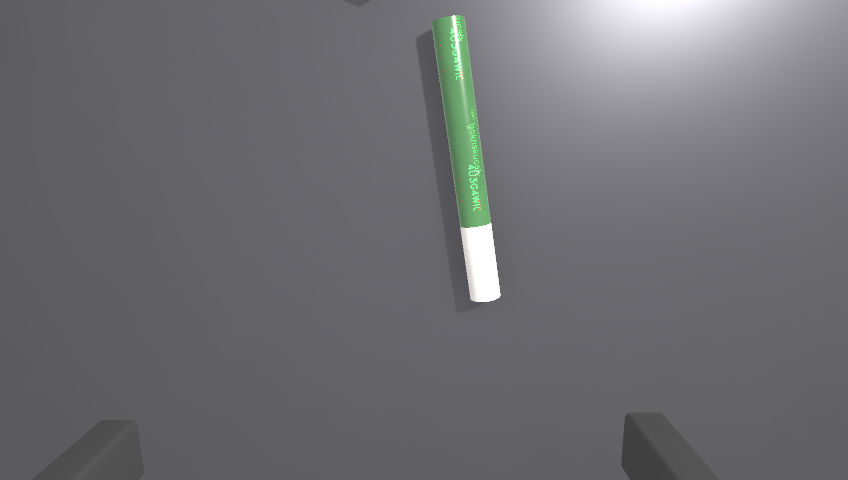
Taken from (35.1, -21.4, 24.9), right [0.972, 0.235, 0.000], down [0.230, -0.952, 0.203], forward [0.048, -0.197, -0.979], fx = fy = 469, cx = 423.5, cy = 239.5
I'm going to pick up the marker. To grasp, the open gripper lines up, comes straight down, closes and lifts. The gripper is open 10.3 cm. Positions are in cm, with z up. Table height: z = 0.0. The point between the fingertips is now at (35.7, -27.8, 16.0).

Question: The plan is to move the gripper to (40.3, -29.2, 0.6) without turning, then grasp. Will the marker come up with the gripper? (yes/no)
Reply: no

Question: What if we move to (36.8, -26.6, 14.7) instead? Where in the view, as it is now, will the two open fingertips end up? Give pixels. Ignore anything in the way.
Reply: (222, 380) and (656, 374)
